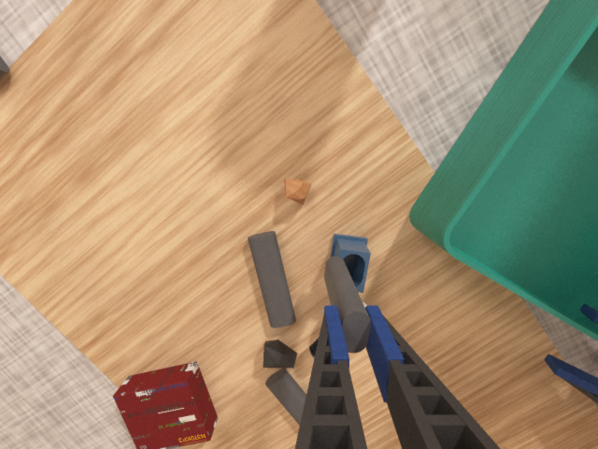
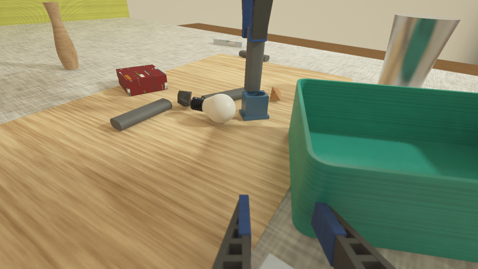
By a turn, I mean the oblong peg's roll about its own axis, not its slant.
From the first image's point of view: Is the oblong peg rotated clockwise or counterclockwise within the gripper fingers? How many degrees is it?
6° clockwise
